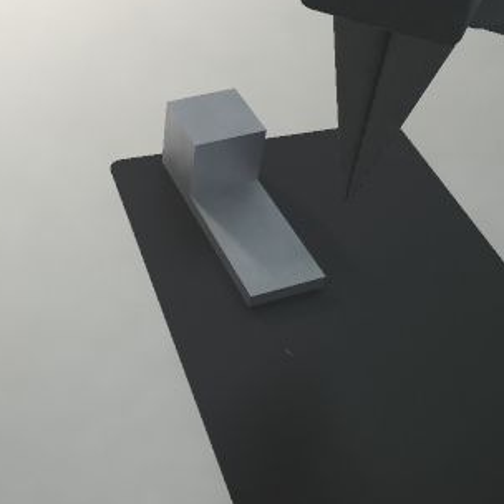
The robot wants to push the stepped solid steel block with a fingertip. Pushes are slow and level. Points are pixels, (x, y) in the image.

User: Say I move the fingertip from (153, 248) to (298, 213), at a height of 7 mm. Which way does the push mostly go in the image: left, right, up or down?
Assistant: right

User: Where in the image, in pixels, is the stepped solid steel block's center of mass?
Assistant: (222, 169)

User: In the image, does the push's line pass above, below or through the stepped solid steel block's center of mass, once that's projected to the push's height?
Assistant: Below it

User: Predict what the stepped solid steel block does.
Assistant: It slides, and turns counterclockwise by about 50° (seen from above).
